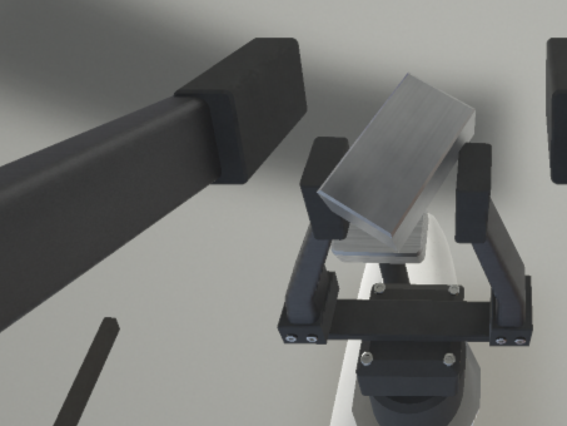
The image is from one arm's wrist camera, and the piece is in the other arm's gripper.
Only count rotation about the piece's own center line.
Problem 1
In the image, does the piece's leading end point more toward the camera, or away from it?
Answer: Toward
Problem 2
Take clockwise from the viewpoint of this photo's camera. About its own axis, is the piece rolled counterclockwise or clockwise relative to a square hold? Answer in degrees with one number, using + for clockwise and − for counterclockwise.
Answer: 28
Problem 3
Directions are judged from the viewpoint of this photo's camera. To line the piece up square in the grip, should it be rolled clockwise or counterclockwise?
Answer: Counterclockwise
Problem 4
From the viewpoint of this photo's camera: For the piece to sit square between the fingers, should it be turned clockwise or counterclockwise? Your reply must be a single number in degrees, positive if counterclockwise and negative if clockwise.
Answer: 28
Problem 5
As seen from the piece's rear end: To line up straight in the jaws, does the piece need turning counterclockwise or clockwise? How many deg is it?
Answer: 28° clockwise
